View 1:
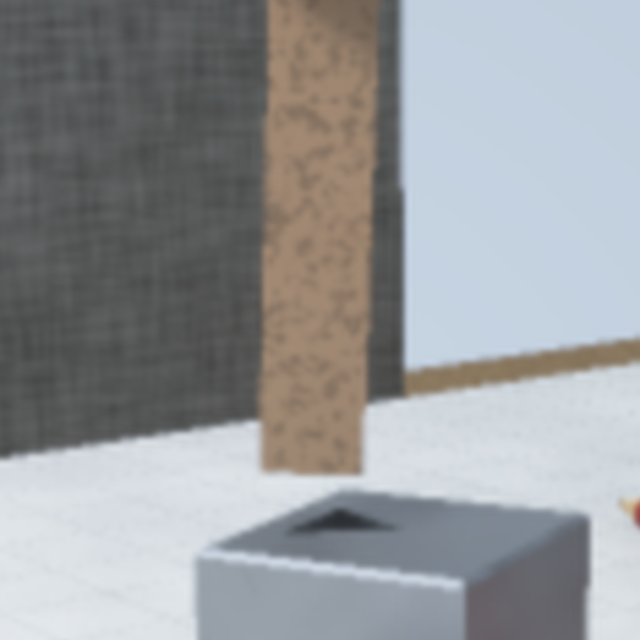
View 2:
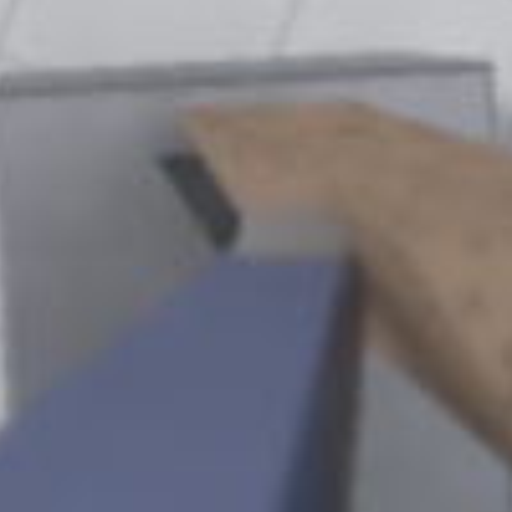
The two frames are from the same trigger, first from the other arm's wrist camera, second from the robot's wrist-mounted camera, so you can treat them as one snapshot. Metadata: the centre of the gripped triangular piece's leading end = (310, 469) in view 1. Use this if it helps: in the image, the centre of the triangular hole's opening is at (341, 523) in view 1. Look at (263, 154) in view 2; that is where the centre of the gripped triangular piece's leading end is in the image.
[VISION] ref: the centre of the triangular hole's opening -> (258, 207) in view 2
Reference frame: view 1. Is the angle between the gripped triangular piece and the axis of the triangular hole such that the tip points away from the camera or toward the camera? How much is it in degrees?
toward, 1°
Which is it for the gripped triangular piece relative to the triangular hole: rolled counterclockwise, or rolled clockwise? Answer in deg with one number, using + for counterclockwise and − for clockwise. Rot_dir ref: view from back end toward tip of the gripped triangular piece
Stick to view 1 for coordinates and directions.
-1
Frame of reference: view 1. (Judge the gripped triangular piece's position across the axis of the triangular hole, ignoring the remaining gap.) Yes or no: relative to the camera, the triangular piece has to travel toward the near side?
Yes
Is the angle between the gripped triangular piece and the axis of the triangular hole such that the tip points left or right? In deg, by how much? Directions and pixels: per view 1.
left, 2°
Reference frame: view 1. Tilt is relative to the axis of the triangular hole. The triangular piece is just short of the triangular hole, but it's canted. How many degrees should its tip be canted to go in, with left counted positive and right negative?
-2°
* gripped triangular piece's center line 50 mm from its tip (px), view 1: (321, 85)
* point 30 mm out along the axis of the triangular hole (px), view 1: (339, 298)
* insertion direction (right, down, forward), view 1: [0.03, 0.96, 0.26]
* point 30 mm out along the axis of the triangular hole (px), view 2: (301, 244)
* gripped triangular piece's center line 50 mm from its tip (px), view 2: (391, 227)
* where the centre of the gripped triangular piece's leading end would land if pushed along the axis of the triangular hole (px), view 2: (255, 149)
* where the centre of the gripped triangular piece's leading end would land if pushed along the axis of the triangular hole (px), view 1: (311, 519)
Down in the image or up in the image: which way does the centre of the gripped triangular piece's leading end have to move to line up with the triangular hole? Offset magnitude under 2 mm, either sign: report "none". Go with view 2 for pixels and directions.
down
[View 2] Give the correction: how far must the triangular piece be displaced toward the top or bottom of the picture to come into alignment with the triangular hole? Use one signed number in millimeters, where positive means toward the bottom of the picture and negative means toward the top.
+4.6 mm
